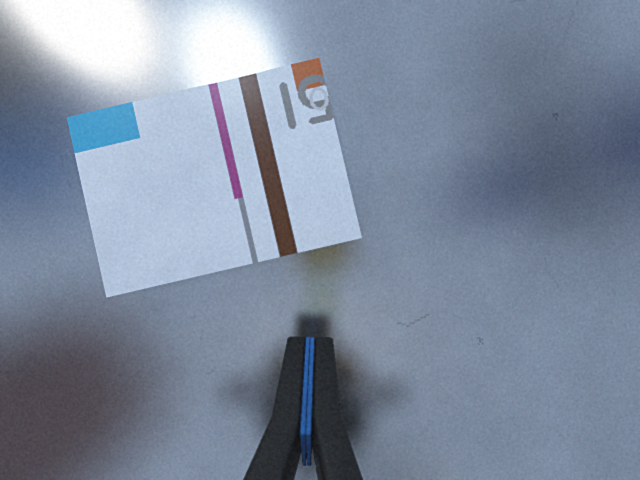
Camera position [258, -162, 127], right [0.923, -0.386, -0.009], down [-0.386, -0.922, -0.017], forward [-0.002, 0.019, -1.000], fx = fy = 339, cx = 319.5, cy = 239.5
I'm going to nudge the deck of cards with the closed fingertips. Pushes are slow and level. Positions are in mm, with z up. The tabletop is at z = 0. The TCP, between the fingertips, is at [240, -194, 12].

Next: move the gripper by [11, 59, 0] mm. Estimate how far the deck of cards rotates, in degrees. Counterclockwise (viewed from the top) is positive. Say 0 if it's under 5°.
24
